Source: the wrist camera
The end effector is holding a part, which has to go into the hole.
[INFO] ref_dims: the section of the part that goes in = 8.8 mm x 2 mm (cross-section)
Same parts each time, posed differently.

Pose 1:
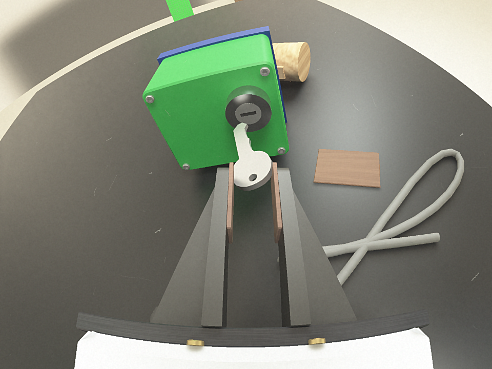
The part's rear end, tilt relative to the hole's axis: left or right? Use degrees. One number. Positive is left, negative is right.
-10

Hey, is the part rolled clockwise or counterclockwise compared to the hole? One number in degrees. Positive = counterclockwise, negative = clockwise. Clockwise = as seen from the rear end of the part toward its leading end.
13

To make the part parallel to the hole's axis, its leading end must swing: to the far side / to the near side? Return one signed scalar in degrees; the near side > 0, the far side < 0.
2

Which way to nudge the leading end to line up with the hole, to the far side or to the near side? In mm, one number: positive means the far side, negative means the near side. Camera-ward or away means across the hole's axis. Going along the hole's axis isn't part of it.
0.8
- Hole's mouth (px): (248, 113)
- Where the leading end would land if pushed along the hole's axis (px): (241, 112)
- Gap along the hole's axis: 11.7 mm

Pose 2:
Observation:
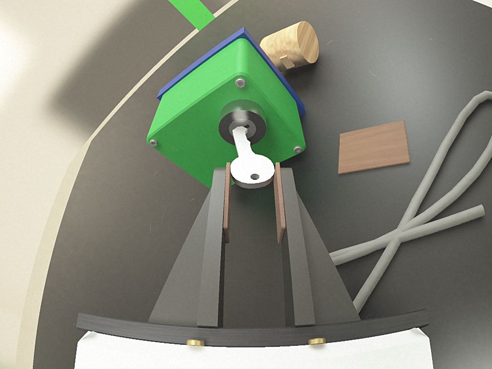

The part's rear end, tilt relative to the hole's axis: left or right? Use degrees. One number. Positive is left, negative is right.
-10

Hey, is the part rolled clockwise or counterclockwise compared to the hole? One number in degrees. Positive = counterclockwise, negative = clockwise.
-37

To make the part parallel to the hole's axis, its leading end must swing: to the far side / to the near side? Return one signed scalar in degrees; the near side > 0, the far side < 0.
8

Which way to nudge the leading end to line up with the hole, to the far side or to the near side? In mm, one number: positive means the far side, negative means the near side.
2.8
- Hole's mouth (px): (242, 129)
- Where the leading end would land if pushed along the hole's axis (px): (240, 125)
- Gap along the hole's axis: 2.4 mm

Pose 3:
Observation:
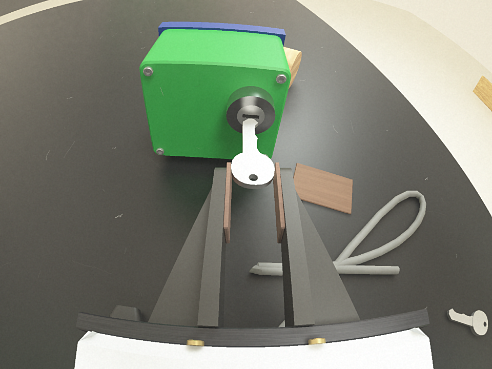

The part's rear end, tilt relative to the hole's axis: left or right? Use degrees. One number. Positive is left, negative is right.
0

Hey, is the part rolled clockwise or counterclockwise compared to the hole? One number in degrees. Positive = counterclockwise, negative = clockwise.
0

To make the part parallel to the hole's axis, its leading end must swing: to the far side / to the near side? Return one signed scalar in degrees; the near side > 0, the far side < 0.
0

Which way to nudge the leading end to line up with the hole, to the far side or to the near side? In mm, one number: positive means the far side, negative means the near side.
0.0
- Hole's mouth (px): (250, 116)
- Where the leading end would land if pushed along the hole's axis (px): (250, 116)
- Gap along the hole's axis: 3.2 mm

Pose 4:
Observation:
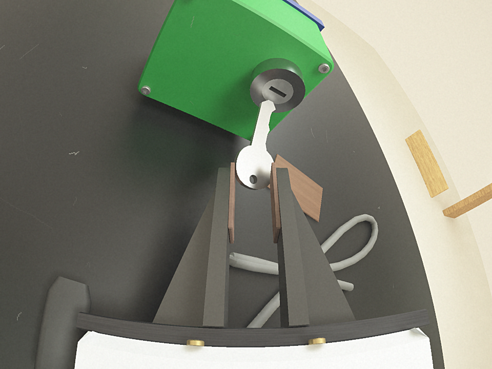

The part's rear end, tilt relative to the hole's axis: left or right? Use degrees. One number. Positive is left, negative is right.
13

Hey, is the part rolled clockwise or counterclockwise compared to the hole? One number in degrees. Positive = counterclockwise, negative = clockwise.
0

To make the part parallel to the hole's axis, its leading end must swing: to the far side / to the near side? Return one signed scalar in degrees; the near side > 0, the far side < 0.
-18

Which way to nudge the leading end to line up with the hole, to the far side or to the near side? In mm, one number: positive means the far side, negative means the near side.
-5.5
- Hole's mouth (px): (277, 91)
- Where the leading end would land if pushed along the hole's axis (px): (269, 101)
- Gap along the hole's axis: 0.5 mm

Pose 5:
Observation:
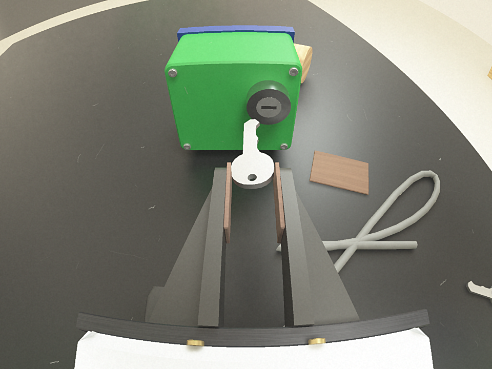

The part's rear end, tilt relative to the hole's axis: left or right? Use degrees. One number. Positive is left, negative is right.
1

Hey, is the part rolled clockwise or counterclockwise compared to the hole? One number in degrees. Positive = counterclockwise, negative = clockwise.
7

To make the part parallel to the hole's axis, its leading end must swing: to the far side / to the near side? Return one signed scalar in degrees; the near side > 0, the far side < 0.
1

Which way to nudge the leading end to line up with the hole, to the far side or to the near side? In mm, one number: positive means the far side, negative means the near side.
5.3
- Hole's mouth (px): (268, 107)
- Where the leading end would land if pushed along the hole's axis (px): (252, 101)
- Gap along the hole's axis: 18.4 mm

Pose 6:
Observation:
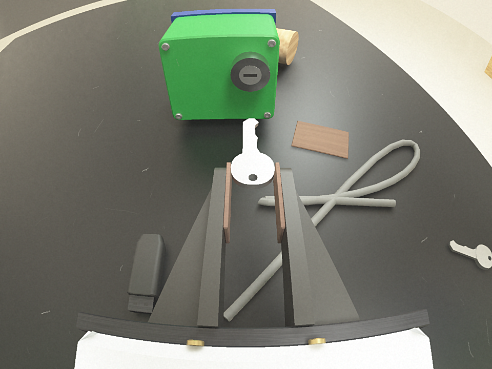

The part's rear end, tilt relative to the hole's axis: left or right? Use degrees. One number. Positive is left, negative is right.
0

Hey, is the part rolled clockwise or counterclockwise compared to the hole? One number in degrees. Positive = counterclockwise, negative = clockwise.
0

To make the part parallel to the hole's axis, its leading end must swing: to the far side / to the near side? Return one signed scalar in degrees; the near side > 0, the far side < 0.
0

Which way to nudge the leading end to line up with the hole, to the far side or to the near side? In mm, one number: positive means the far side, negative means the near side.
0.0
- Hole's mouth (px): (250, 75)
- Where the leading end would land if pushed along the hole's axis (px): (250, 75)
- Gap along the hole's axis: 48.3 mm

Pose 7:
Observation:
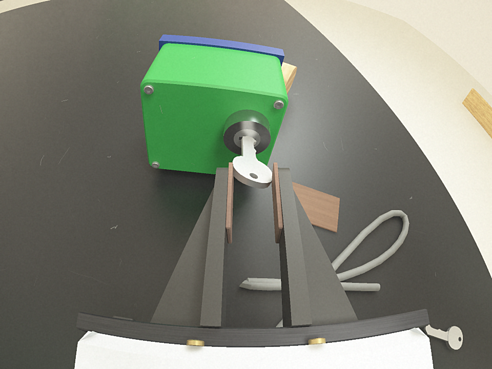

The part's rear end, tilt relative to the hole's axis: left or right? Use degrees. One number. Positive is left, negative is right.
-1

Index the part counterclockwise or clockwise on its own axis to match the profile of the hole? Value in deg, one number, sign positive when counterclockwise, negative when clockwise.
12

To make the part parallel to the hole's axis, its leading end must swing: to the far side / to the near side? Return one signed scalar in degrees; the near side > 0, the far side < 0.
18

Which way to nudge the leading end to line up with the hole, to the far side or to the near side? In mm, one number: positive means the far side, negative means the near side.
1.2
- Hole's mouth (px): (247, 139)
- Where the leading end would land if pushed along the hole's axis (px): (249, 137)
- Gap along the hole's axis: 0.6 mm

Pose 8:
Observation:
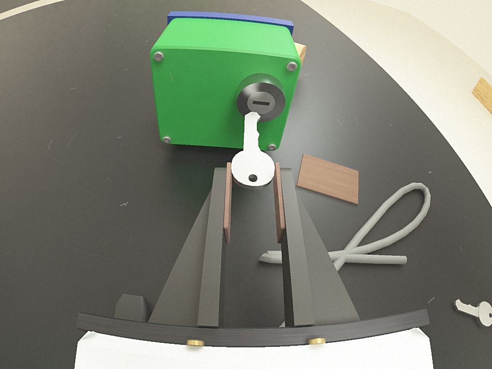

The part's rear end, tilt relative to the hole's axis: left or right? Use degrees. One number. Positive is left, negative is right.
2

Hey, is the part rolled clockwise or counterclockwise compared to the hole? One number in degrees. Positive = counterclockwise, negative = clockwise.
1

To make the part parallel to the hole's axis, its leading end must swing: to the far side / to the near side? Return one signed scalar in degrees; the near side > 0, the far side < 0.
-7

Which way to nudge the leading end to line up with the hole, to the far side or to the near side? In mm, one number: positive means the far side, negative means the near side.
-0.6
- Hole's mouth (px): (261, 103)
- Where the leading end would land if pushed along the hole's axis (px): (253, 104)
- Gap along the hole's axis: 8.1 mm
